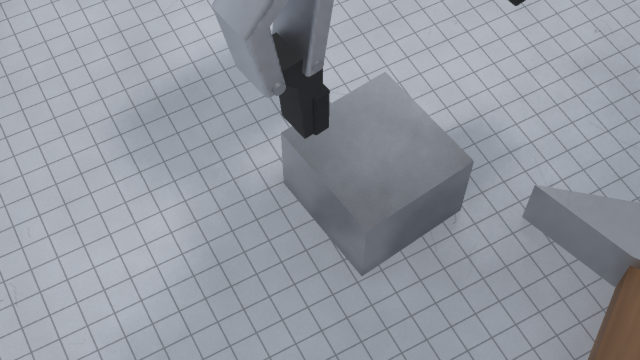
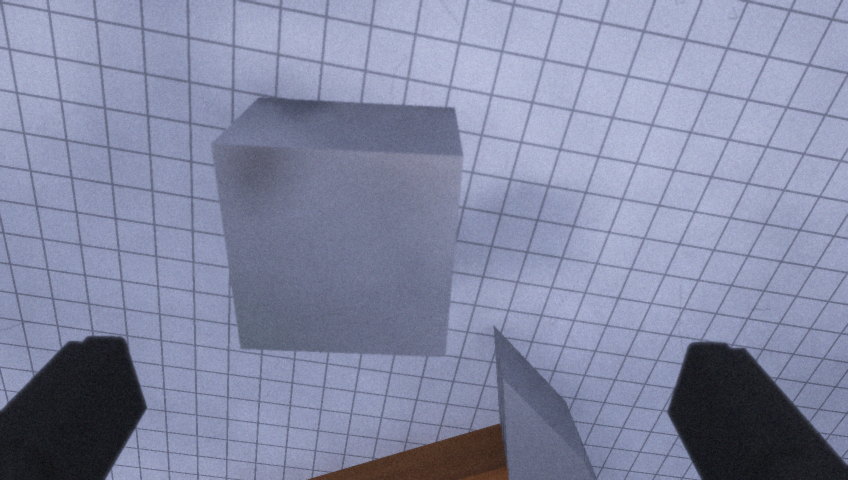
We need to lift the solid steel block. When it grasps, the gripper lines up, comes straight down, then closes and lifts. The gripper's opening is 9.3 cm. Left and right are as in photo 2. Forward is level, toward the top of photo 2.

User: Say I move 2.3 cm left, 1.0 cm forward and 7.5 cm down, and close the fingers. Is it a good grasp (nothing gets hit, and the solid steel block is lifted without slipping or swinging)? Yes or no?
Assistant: Yes

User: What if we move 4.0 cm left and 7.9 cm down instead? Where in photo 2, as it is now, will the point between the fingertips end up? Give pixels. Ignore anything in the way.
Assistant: (282, 190)

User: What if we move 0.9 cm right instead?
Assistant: (460, 375)
